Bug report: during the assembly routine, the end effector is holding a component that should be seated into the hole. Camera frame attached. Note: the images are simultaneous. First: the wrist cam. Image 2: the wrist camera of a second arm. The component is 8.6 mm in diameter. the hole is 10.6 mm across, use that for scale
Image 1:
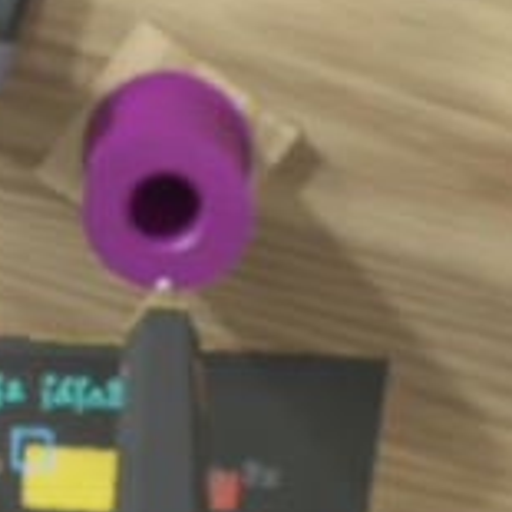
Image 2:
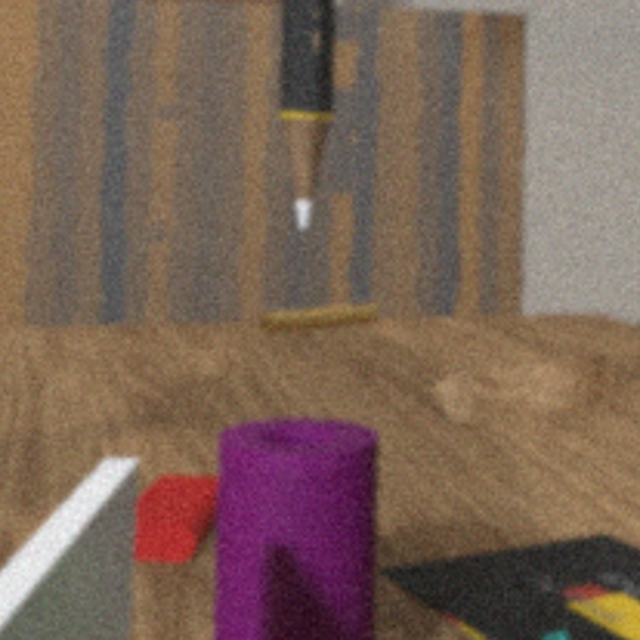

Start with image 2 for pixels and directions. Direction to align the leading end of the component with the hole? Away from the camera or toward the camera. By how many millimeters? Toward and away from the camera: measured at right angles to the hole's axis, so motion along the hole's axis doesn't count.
0 mm

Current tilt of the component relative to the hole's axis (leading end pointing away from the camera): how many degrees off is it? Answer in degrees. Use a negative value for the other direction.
0.1

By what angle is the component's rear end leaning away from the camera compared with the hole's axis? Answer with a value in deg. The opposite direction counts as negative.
-0.1

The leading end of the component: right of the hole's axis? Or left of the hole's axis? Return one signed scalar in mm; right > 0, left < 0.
0

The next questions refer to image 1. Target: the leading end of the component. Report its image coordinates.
(164, 283)

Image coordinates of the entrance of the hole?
(165, 211)

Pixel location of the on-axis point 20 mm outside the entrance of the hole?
(165, 254)

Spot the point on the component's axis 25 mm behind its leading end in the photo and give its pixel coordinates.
(163, 361)

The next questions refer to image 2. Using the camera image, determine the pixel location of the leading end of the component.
(303, 227)

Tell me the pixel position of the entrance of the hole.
(299, 435)

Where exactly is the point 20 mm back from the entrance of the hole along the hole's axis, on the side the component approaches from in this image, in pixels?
(302, 304)

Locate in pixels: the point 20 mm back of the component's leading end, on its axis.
(306, 99)

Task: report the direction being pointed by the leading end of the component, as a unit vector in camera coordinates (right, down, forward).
[-0.02, 1.00, -0.08]

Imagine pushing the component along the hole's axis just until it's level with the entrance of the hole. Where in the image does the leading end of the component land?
(298, 435)

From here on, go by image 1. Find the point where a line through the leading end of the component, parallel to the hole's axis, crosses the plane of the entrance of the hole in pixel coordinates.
(164, 210)
